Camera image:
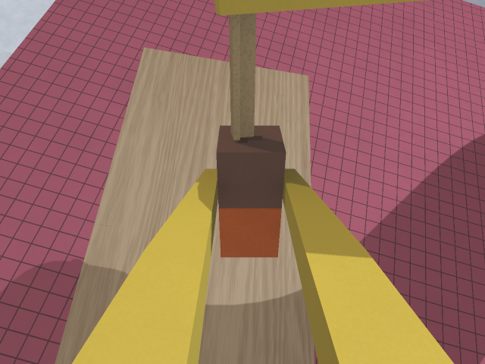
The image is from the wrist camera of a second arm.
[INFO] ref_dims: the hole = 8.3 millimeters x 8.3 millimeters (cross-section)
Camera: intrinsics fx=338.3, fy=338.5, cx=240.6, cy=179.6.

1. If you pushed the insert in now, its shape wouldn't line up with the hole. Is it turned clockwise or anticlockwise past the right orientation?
It's turned anticlockwise past it.

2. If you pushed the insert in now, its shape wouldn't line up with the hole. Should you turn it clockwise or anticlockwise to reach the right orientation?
Turn it clockwise.

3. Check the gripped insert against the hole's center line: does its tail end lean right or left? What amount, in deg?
0.1° left

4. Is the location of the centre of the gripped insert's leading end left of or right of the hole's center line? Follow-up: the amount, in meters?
0.0026 m left

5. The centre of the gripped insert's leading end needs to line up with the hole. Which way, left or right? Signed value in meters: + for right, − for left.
0.0026
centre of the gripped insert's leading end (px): (242, 136)
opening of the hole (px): (250, 137)
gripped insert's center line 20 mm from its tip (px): (242, 77)
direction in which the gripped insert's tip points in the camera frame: [0.00, 0.87, 0.50]
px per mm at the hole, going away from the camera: 1.2

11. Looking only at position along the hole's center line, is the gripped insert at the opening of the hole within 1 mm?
yes
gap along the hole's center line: 0.0002 m
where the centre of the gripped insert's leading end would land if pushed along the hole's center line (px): (242, 137)
